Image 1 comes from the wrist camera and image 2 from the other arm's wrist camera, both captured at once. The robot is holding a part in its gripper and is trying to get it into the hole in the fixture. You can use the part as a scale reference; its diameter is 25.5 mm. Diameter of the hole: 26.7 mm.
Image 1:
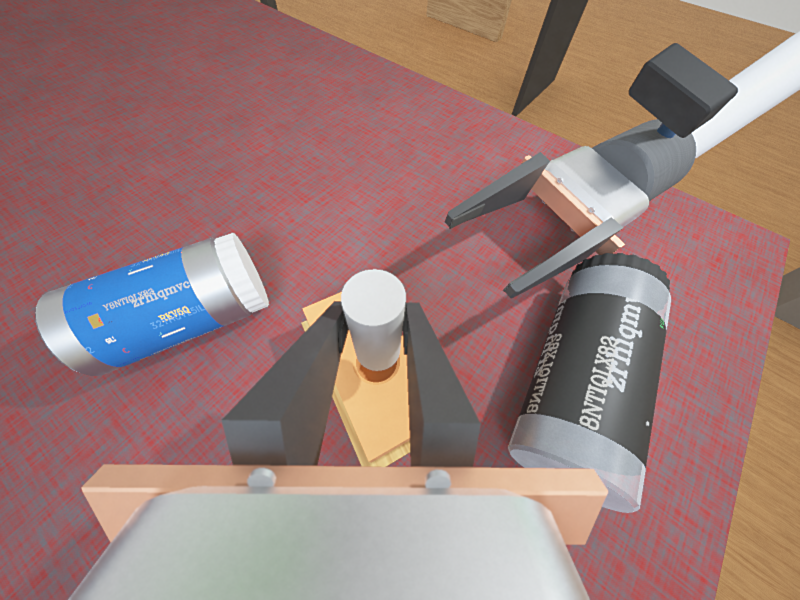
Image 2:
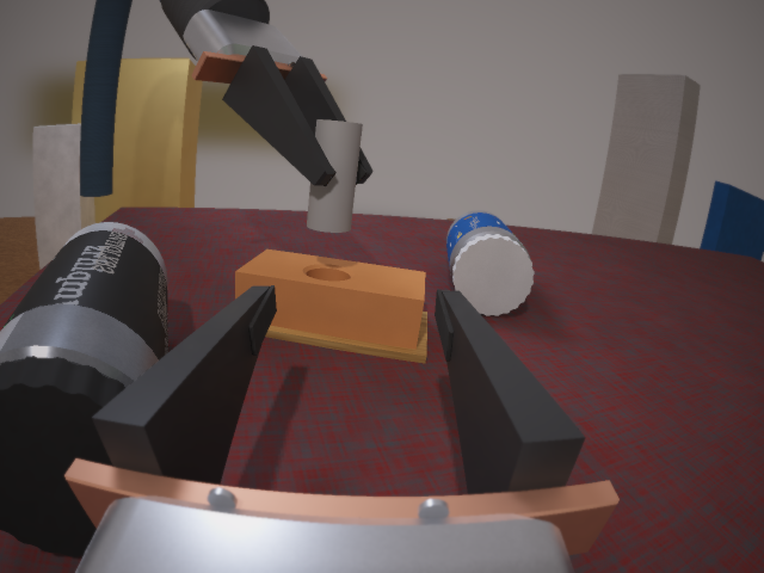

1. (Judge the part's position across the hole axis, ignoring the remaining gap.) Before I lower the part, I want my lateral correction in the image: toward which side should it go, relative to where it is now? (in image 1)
The left.
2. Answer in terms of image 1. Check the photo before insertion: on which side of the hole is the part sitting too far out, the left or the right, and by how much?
The right, 1.5 mm
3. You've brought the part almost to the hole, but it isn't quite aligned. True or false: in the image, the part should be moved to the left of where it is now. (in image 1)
True
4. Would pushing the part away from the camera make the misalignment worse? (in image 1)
No
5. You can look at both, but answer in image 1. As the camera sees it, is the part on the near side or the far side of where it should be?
the near side
